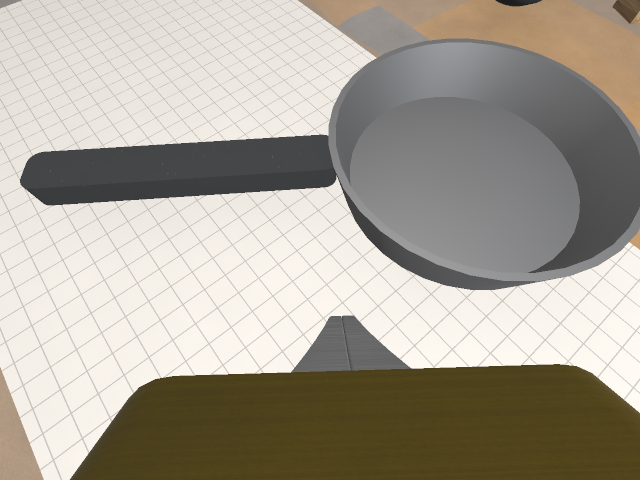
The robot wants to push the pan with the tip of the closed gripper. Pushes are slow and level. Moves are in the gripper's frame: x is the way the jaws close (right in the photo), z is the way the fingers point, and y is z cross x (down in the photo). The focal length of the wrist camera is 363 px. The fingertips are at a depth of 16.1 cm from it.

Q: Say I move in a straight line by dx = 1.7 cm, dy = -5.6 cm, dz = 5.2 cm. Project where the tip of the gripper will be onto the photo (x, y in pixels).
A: [365, 178]

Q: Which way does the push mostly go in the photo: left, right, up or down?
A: up

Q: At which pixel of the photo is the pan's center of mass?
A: [443, 168]

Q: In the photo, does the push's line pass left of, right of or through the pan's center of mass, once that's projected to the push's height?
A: Left of it

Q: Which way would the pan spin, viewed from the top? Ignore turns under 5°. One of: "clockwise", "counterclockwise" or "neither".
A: clockwise
